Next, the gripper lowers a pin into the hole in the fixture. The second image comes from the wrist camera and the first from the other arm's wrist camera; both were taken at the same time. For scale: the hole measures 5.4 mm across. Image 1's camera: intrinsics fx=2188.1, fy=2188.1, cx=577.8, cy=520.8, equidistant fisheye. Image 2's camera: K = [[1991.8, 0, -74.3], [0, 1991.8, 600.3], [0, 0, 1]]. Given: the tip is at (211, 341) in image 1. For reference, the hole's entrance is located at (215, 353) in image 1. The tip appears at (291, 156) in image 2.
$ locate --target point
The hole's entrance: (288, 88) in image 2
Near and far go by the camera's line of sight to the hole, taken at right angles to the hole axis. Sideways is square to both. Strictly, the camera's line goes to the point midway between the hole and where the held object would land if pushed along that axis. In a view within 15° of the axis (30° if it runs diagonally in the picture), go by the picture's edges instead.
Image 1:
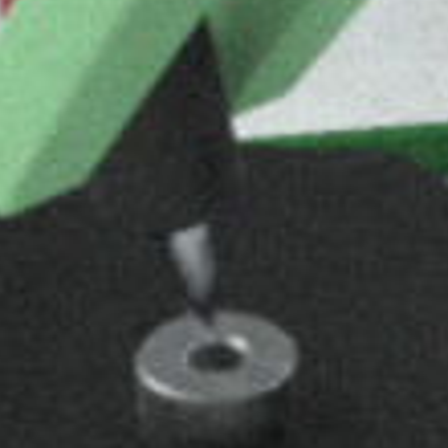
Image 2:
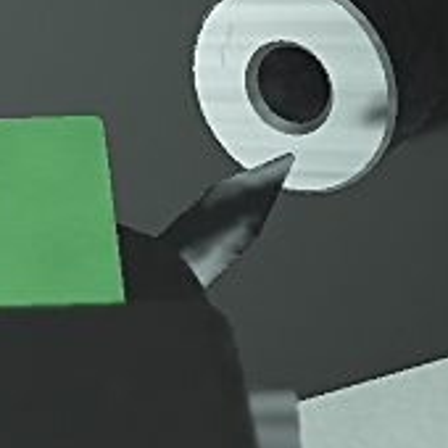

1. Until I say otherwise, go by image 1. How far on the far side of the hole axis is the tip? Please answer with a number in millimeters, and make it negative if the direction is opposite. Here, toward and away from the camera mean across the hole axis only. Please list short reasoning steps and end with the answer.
Image 1: tip at (211, 341), hole at (215, 353)
Image 2: tip at (291, 156), hole at (288, 88)
Let g be the gap along the axis, d the offset away from image 1's camera, and s the offset to the right in image 1
s ≈ -0.3 mm
In image 1 it looks 1.1 mm out along the axis: 0.83 g + 0.55 d = 1.1
In image 2 it looks 3.6 mm across the axis (down is positive): -1.0 d - 0.03 s = 3.6
Solving: g = 3.7 mm, d = -3.6 mm
=> -3.6

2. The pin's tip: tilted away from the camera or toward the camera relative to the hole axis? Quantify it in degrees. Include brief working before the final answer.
If it were straight, the pin would be seen about 57° from end-on
It's seen about 54° from end-on
Its back end leans 57 - 54 = 3° toward the camera, so its tip points away from the camera
=> away, 3 degrees

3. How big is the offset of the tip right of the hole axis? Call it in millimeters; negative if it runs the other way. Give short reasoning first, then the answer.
Tip at (211, 341), hole at (215, 353)
Gap along the axis ≈ 3.6 mm
Pushed straight in, it lands at (213, 374)
Its miss has a component of 3.5 px left
Scale that way ≈ 10.76 px/mm
Offset = 3.5 / 10.76 = 0.3 mm
=> -0.3

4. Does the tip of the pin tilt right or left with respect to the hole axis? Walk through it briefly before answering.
Tip at (211, 341)
20 mm back along its center line: (162, 159)
If it were straight, that would be at (203, 147)
The difference has a component of 41.7 px left
At about 11.61 px/mm, that's 41.7 / 11.61 = 3.6 mm
Its back end leans asin(3.6 / 20) = 10° that way, so its tip points right
=> right
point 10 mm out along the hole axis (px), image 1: (211, 261)
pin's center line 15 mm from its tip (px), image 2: (153, 289)
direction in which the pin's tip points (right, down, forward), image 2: [0.64, -0.64, 0.42]
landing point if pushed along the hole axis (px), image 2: (318, 133)
